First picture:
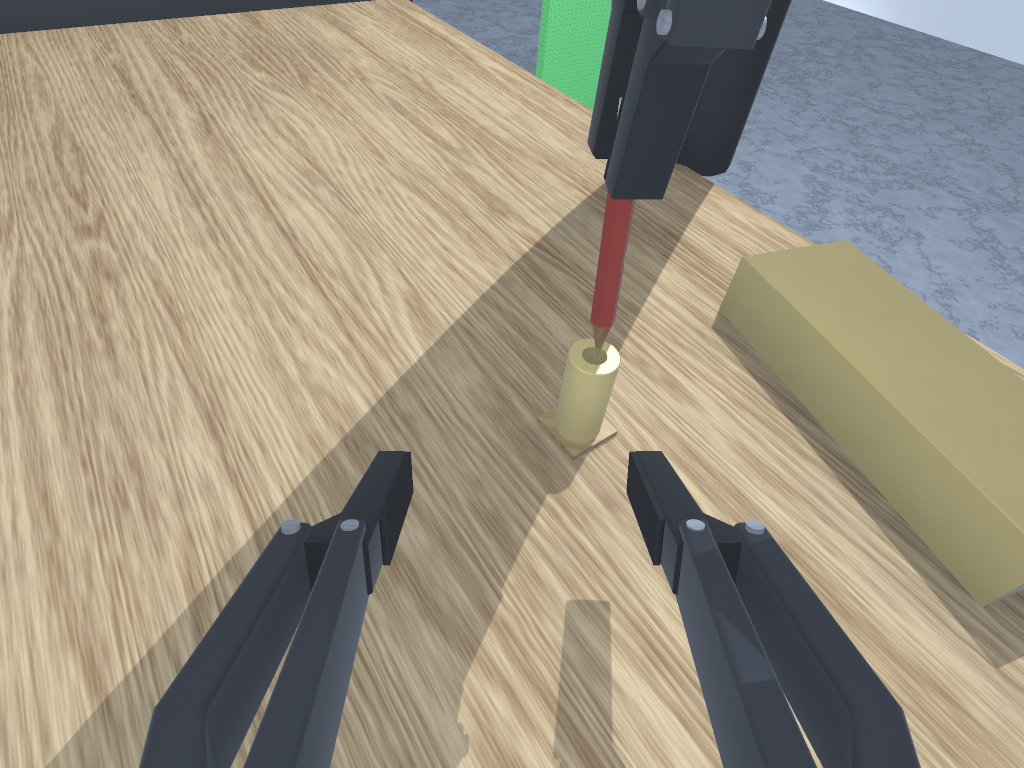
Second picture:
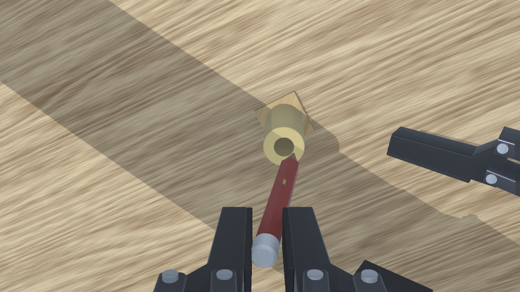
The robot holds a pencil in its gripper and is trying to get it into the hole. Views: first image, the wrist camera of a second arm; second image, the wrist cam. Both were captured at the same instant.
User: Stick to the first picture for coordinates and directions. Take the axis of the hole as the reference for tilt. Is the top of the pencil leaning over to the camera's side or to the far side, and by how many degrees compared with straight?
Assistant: To the far side, 6.0 degrees.

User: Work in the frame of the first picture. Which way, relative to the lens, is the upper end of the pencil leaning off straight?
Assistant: Away from the lens

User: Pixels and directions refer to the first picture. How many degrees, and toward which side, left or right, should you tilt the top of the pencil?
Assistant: 4.5 degrees, right

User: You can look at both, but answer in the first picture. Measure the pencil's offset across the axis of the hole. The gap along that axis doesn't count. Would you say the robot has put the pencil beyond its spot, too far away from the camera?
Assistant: No

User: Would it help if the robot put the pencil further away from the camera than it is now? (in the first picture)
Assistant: Yes
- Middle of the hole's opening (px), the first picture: (594, 355)
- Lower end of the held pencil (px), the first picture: (597, 353)
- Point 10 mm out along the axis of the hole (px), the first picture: (599, 337)
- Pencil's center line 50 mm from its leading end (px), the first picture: (615, 233)
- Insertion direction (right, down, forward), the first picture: [-0.07, 0.67, 0.74]
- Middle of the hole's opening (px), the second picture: (283, 147)
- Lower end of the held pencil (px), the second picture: (293, 153)
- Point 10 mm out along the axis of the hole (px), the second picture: (283, 154)
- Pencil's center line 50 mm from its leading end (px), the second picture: (279, 200)
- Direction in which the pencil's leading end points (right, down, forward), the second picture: [0.17, -0.37, 0.91]
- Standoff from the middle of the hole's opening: 6 mm
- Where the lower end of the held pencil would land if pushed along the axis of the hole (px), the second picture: (293, 149)
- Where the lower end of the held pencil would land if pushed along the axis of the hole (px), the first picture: (594, 364)

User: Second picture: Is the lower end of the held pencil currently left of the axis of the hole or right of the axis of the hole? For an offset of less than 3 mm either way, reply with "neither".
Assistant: Right

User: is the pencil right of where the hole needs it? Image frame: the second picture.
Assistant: yes
